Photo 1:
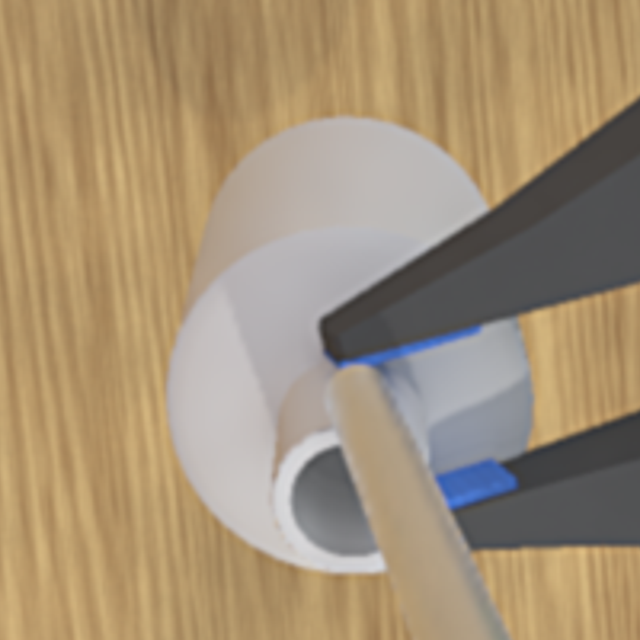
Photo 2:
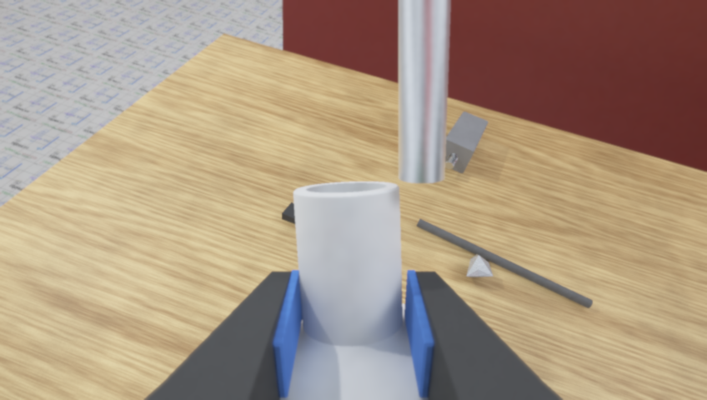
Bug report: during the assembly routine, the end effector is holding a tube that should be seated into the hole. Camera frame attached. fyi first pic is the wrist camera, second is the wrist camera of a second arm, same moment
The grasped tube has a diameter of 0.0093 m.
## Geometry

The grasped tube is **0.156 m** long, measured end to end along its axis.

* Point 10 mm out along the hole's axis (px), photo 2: (344, 141)
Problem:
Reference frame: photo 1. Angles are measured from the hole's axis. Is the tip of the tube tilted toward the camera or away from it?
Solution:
away
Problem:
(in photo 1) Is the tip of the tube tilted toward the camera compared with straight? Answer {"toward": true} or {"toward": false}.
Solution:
{"toward": false}
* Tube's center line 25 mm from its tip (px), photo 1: (382, 453)
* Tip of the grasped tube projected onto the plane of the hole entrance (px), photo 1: (358, 392)
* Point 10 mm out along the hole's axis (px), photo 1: (352, 528)
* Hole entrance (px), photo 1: (352, 501)
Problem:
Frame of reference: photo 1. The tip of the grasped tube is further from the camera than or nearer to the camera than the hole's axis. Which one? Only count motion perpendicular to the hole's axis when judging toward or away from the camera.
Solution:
Nearer
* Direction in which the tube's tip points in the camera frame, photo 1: [-0.24, -0.41, 0.88]
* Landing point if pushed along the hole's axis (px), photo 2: (421, 186)
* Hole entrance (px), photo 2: (346, 187)
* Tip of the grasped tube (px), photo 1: (358, 397)
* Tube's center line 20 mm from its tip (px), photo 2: (423, 75)
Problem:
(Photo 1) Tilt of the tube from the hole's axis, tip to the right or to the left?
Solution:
Left
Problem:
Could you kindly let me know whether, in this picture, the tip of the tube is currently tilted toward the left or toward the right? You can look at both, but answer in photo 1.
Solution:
The tip is tilted toward the left.
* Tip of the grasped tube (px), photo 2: (421, 177)
